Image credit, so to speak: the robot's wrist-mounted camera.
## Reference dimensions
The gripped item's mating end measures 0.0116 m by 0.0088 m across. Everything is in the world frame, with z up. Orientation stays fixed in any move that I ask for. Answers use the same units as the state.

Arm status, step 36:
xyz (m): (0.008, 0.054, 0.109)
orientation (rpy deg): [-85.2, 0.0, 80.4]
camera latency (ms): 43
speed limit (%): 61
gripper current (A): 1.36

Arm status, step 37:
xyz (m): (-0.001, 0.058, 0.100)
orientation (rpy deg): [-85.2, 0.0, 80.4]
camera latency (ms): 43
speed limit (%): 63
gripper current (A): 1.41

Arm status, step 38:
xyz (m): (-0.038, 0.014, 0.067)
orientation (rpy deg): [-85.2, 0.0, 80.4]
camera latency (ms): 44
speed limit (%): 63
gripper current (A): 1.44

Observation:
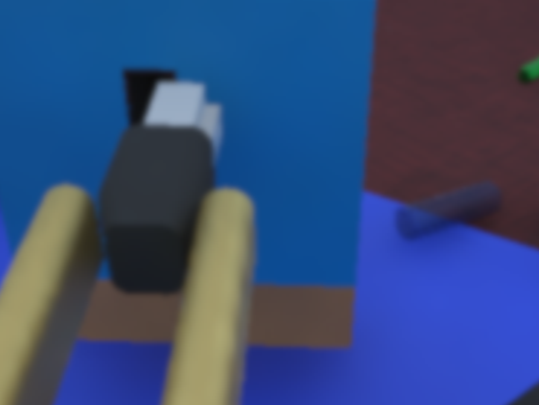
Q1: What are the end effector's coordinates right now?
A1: (-0.038, 0.014, 0.067)

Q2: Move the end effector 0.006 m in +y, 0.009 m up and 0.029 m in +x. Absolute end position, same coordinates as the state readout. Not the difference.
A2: (-0.009, 0.020, 0.076)
